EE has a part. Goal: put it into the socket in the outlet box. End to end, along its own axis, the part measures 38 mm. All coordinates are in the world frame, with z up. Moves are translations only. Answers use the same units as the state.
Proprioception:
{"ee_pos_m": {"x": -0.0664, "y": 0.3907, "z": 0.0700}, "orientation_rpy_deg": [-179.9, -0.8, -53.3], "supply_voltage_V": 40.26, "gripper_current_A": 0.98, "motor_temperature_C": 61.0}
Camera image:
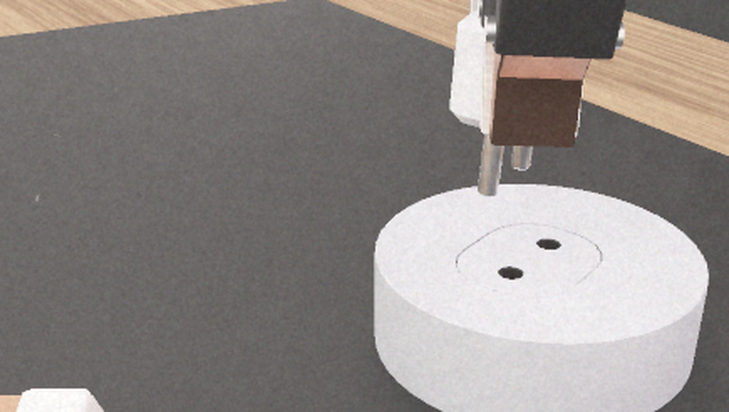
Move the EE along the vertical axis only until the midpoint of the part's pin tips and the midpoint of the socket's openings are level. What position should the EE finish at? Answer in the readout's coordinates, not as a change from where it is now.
{"x": -0.0664, "y": 0.3907, "z": 0.0442}
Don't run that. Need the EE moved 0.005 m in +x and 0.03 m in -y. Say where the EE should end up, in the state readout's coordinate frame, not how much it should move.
{"x": -0.0614, "y": 0.3607, "z": 0.0700}
